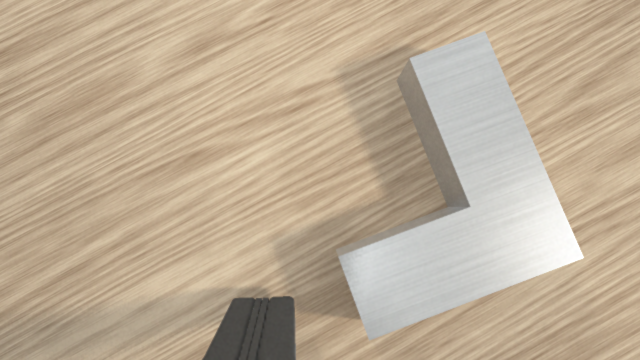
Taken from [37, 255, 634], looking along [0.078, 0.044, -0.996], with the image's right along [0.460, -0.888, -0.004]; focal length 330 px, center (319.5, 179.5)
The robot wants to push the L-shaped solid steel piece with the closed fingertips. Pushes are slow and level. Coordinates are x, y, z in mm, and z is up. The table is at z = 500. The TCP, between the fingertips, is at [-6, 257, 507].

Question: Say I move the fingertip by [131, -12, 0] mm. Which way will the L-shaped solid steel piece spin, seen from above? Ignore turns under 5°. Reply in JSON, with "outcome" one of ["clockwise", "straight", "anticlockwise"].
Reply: {"outcome": "clockwise"}
